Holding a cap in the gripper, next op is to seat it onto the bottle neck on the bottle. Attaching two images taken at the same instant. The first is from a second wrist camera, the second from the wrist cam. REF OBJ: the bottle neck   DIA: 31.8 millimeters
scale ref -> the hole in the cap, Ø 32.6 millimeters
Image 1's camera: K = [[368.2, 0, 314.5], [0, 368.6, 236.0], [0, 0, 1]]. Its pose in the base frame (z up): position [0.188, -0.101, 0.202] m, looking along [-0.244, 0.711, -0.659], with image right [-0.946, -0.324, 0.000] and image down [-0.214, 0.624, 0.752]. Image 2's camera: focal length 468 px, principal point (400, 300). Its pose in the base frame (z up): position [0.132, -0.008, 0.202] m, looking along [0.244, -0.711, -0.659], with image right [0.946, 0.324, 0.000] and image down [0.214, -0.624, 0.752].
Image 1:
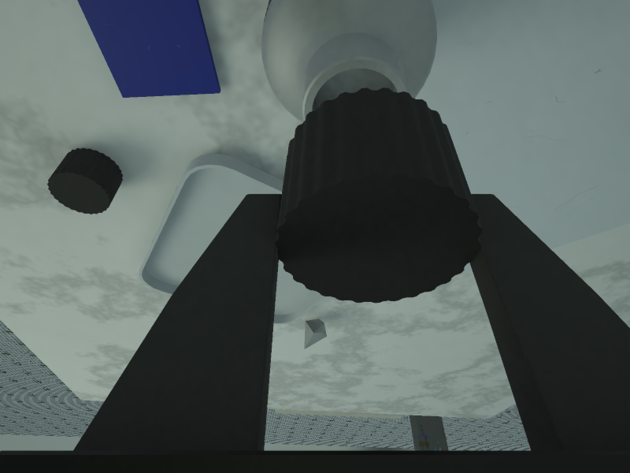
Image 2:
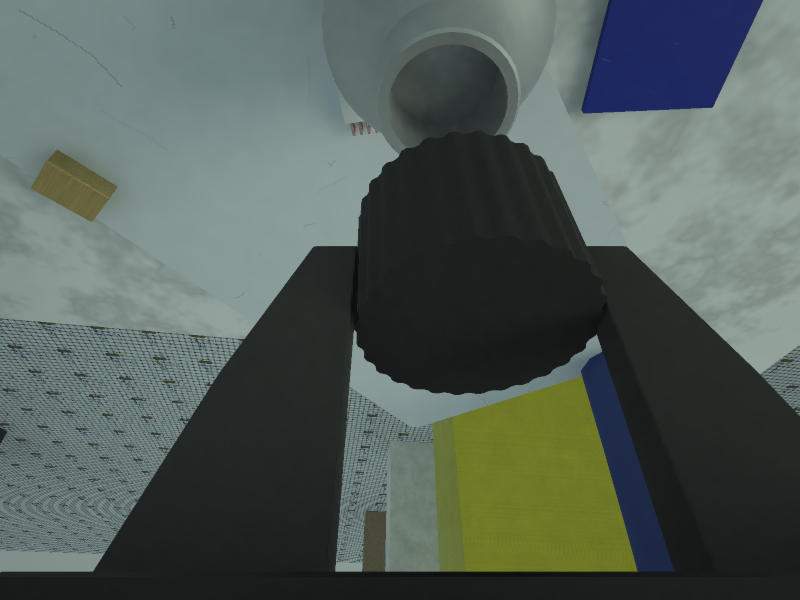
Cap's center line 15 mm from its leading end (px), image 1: (371, 212)
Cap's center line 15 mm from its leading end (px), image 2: (469, 282)
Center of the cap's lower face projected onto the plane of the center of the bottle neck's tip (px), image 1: (356, 93)
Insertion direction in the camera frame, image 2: [0.00, -0.75, 0.66]
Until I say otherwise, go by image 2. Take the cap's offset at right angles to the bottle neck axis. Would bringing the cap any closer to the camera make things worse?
No
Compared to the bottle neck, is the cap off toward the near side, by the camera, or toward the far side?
Toward the far side, 5.8 mm.
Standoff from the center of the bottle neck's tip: 32.3 mm
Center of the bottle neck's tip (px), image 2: (447, 107)
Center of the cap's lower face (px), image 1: (367, 164)
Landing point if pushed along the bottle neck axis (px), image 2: (446, 132)
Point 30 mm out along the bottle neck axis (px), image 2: (458, 189)
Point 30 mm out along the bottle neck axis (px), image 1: (365, 178)
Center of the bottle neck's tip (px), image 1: (356, 112)
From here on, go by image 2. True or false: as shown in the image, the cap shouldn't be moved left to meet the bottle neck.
True
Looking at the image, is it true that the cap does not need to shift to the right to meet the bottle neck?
No
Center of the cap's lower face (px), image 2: (458, 223)
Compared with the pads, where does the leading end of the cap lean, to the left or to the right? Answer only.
Left
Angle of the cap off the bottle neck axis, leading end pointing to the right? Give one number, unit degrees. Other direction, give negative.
-2.0
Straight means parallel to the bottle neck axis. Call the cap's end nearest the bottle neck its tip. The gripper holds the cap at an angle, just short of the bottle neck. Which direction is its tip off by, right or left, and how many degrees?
Left, 2.0 degrees
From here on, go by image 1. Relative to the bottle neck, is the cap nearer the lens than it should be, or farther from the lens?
Nearer
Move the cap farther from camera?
Yes
